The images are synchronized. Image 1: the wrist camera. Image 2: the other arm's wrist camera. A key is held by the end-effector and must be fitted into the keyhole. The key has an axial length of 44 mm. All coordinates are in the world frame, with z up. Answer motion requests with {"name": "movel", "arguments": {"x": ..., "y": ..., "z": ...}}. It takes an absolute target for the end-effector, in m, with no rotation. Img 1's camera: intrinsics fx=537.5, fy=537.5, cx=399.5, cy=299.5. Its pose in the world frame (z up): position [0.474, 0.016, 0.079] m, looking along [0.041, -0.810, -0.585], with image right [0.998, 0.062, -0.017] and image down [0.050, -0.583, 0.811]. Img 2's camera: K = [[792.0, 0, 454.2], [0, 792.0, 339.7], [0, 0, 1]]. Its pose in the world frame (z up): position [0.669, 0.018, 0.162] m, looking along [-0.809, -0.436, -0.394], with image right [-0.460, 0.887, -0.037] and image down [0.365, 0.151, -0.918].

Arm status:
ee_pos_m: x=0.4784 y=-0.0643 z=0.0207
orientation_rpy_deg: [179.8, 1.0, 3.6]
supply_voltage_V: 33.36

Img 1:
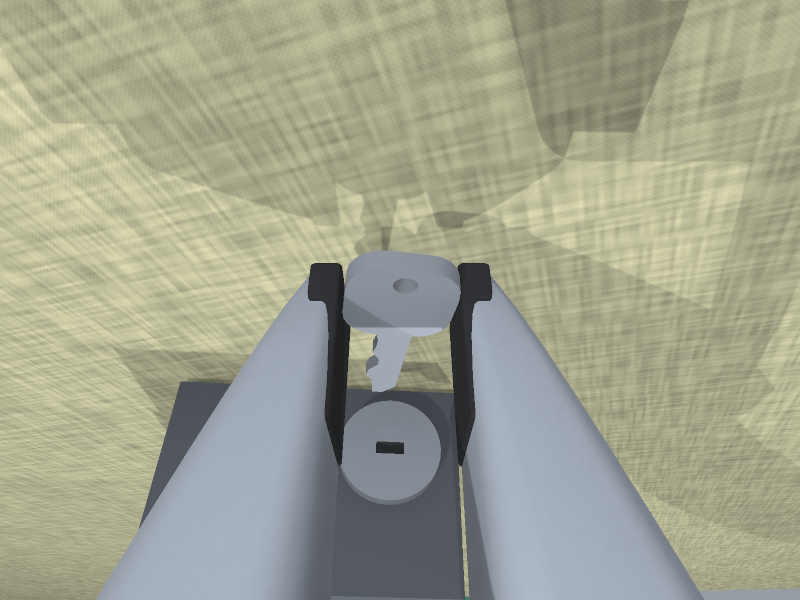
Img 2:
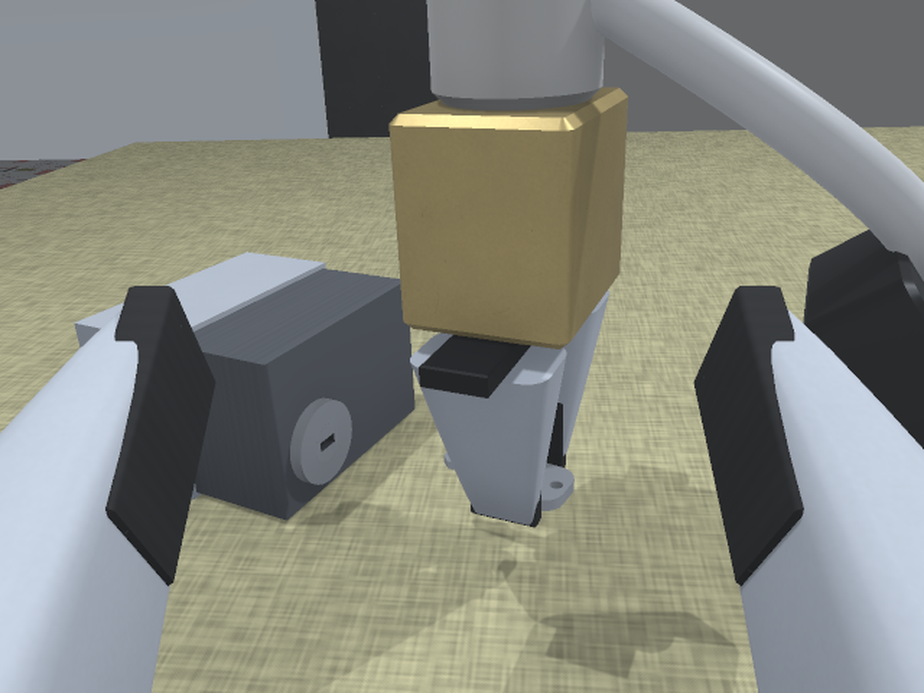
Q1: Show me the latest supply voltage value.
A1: 33.36 V
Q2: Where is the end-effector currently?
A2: x=0.4784 y=-0.0643 z=0.0207
